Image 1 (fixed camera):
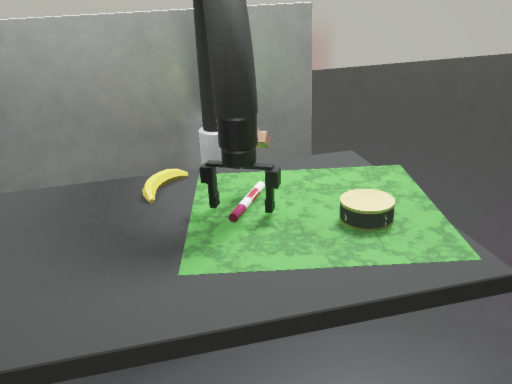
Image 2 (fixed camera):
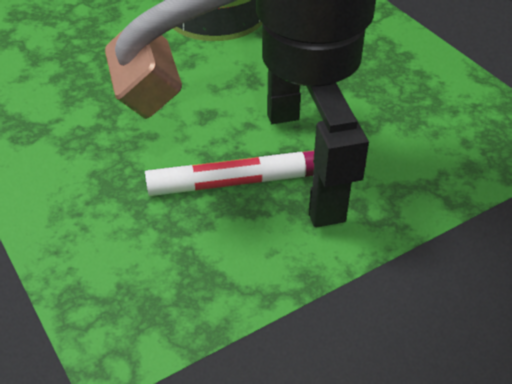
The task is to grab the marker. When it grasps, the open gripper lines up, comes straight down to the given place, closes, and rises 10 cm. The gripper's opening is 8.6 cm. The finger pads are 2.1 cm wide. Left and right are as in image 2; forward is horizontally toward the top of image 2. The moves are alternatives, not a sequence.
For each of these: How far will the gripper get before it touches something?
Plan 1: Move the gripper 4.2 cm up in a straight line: All the way
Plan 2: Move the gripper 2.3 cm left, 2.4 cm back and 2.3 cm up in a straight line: All the way
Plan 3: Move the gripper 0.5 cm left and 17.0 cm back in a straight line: About 3.6 cm
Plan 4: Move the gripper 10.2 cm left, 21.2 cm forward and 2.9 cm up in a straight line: About 3.7 cm
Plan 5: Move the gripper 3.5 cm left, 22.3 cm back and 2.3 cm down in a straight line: About 3.7 cm
